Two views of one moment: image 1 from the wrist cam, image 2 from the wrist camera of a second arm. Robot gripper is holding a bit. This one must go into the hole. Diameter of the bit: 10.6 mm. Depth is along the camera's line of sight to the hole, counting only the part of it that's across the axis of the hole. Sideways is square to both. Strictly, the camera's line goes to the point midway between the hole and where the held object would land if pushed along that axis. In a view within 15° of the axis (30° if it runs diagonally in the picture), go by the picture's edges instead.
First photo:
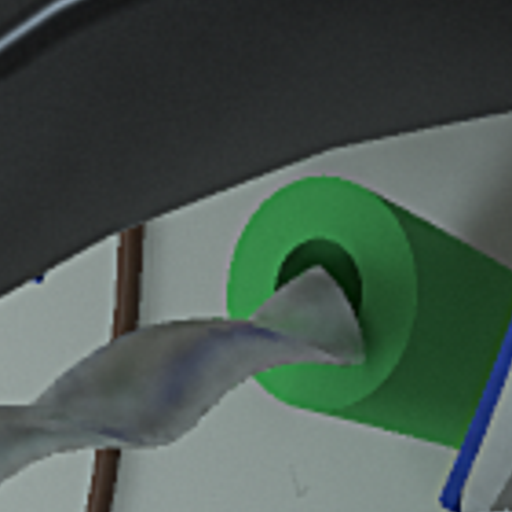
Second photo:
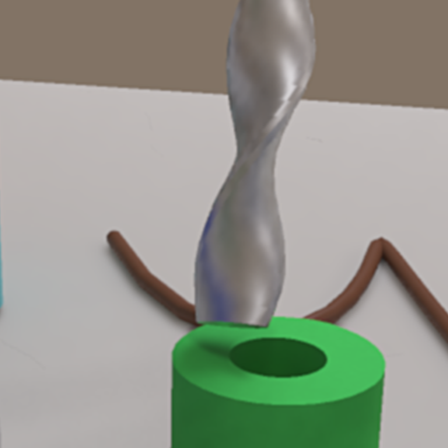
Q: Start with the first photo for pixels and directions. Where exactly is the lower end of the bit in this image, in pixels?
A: (338, 315)
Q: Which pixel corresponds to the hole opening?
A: (317, 292)
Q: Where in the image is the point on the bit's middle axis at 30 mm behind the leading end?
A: (111, 402)
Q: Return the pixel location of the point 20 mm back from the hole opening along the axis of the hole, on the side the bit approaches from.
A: (209, 253)
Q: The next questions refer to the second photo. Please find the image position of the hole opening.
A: (278, 356)
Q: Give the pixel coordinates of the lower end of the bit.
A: (231, 324)
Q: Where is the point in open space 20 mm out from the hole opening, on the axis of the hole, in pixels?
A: (285, 189)
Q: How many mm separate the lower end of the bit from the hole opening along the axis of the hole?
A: 3 mm
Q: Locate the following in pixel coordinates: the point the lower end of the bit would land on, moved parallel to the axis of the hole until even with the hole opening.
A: (231, 351)
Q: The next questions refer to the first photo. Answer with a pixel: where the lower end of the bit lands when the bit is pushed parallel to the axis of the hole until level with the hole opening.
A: (353, 321)
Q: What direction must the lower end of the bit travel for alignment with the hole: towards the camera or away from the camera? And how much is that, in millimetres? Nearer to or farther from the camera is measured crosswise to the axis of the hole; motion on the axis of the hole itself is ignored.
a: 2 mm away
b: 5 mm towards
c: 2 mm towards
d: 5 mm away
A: d
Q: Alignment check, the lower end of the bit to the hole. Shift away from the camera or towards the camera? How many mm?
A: Away, 5 mm
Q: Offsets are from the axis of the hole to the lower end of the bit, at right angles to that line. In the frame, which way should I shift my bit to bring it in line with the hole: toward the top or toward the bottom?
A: top
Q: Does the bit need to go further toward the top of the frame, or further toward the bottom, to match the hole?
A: Further toward the top
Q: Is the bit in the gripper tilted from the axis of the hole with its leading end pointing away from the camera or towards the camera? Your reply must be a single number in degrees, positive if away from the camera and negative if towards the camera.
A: -9.7
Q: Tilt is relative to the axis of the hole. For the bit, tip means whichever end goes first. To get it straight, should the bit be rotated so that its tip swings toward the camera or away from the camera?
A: Away from the camera
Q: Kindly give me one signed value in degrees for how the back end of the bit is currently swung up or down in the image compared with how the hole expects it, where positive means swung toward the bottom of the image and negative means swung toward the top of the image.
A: +27.6°
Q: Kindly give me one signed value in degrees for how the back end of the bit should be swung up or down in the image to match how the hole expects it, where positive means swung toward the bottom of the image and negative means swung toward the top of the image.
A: -27.6°
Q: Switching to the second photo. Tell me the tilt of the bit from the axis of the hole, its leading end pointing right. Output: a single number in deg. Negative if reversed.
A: -5.8
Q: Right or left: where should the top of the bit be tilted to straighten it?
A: left
